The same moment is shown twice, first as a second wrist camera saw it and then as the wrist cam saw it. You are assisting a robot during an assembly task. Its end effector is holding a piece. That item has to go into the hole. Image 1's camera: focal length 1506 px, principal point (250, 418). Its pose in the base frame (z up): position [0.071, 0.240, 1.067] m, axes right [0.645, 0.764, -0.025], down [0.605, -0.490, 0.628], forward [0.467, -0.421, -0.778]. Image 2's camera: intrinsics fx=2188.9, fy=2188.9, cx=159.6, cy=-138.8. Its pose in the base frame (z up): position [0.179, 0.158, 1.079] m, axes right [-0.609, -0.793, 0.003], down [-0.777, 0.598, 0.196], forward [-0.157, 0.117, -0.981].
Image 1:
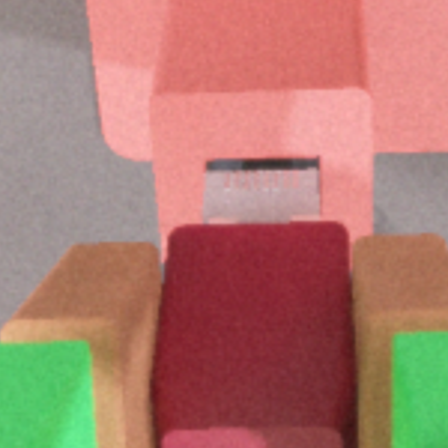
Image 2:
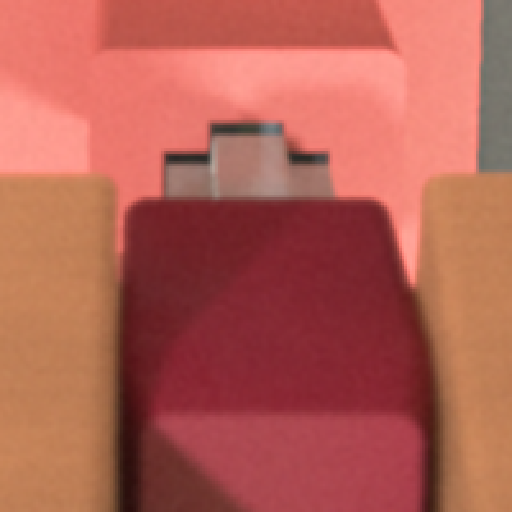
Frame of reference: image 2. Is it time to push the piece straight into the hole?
Yes. It's lined up and straight, so push it straight in.
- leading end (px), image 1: (263, 197)
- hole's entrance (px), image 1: (263, 187)
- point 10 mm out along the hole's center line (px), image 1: (261, 238)
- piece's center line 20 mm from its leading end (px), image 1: (259, 306)
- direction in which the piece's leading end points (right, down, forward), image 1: [0.02, -0.63, 0.78]
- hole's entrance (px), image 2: (245, 197)
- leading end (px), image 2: (247, 207)
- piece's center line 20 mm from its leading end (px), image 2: (259, 320)
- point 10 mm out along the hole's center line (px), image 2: (251, 249)
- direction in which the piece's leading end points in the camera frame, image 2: [0.00, -0.20, 0.98]
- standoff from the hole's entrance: 2.1 mm
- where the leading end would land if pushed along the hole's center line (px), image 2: (246, 197)
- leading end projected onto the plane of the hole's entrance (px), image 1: (263, 187)

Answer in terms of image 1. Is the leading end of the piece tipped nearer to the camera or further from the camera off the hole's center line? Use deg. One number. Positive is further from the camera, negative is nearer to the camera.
0
